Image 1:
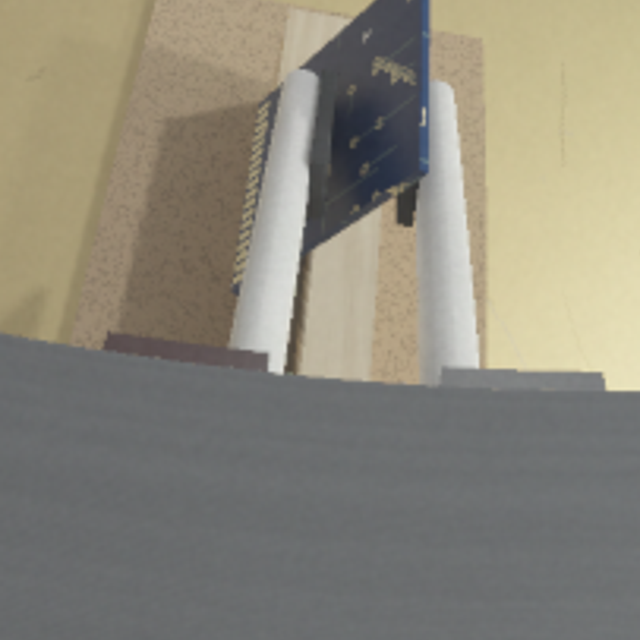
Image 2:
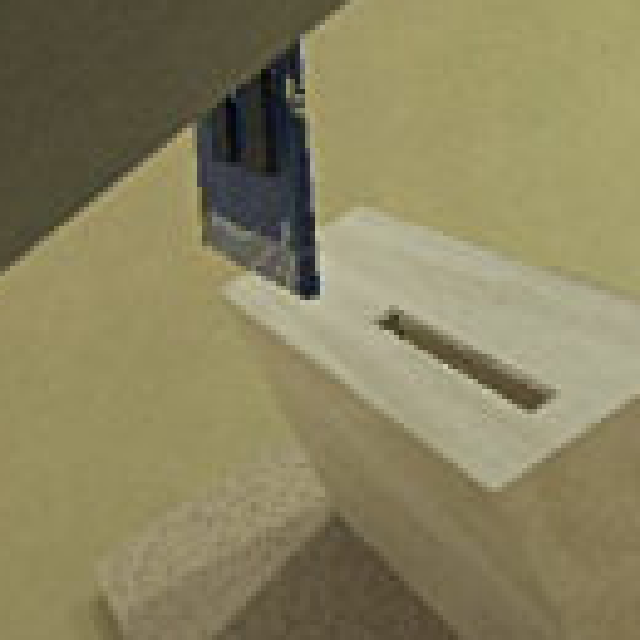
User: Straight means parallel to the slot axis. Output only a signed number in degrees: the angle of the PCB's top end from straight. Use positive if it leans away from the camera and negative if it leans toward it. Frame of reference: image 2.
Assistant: 6

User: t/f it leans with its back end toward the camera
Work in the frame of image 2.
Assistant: false

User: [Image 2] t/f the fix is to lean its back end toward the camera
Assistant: true

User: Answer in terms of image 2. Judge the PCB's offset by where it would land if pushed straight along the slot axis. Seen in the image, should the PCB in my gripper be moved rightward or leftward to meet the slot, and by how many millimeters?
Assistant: Rightward, 13 mm

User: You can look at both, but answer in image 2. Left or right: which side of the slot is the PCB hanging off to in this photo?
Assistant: left

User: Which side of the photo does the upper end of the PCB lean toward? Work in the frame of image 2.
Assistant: The right.

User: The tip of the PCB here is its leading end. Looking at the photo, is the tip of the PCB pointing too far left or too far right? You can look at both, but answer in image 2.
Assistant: It's pointing too far left.

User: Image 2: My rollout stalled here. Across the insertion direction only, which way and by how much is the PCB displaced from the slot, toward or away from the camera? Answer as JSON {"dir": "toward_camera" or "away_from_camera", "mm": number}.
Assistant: {"dir": "away_from_camera", "mm": 3}

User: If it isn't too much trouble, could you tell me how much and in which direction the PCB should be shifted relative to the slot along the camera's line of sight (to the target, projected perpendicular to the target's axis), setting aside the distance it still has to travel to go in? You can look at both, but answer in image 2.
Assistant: 3 mm toward the camera

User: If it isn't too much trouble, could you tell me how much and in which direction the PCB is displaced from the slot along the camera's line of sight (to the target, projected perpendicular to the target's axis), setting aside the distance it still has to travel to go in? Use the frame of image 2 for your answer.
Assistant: 3 mm away from the camera
